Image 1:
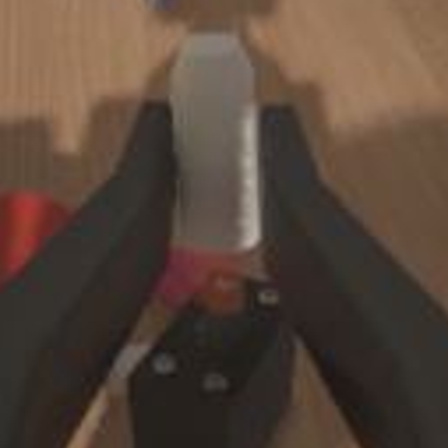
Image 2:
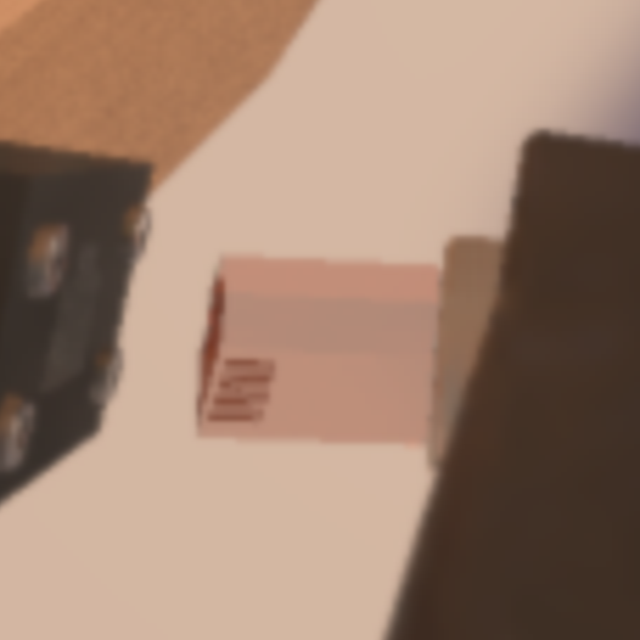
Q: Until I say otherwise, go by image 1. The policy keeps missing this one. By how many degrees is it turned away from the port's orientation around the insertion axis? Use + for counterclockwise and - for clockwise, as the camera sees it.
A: 24°
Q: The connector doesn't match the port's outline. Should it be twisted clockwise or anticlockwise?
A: clockwise
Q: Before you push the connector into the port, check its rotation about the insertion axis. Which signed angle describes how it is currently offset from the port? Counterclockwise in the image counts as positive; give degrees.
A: +24°
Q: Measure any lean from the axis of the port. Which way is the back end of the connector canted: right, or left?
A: It's canted left.
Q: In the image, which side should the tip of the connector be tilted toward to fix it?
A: Left
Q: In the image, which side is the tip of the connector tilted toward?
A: Right
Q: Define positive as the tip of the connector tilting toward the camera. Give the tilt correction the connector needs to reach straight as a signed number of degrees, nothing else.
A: -4
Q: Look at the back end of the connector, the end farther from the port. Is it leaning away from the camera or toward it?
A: Away
